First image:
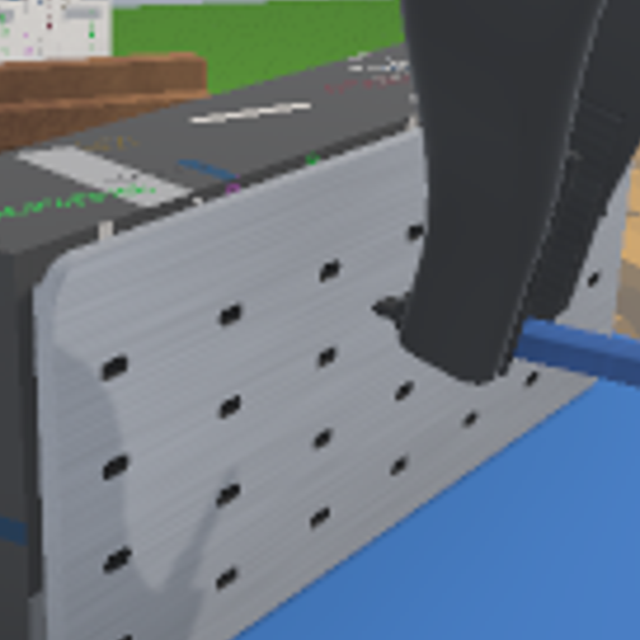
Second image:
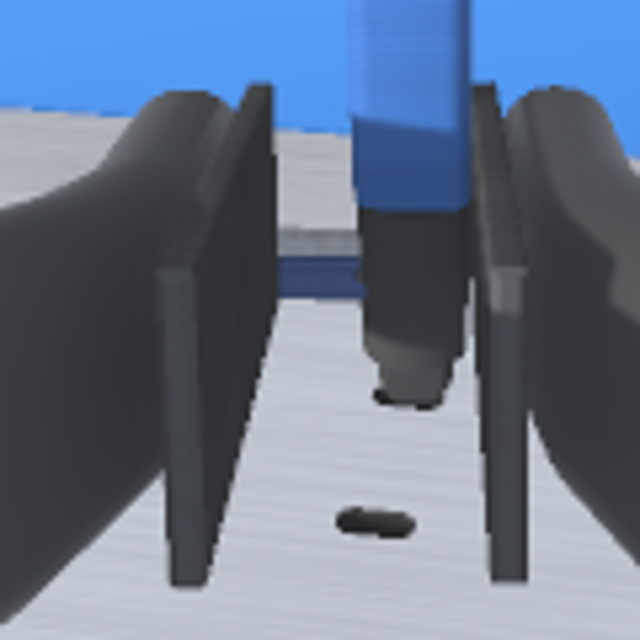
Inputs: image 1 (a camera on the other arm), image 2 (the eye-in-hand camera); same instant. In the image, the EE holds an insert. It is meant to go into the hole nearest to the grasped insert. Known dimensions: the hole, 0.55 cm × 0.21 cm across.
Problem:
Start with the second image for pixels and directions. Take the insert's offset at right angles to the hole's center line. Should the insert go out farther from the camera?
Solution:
No
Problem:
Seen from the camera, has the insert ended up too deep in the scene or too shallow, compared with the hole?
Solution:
Too deep
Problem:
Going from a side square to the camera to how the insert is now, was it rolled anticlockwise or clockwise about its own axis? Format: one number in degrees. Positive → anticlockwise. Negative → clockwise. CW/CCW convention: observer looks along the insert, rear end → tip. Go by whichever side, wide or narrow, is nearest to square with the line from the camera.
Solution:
-5
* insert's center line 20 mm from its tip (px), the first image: x=496, y=331
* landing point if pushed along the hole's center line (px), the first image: x=320, y=291
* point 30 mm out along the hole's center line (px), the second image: x=363, y=185
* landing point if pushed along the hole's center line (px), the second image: x=417, y=501
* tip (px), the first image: x=378, y=304
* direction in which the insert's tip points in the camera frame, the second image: [0.00, 0.88, 0.48]
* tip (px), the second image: x=416, y=396
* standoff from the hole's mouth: 1.03 cm
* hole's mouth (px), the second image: x=375, y=523
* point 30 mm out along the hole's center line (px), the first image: x=503, y=309
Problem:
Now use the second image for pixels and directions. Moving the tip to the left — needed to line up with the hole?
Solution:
yes
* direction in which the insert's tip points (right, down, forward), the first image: [-0.86, -0.27, 0.43]
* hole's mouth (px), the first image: x=330, y=270
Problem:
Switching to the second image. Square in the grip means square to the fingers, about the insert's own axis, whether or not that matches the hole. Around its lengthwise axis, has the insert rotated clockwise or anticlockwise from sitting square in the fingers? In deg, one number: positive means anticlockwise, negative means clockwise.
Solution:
-4
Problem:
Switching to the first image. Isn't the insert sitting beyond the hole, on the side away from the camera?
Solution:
No
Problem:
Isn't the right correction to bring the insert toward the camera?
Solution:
No
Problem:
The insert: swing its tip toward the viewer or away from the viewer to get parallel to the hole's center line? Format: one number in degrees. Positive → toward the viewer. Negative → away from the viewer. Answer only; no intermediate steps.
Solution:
0
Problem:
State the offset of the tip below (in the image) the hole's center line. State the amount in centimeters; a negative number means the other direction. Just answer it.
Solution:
0.34
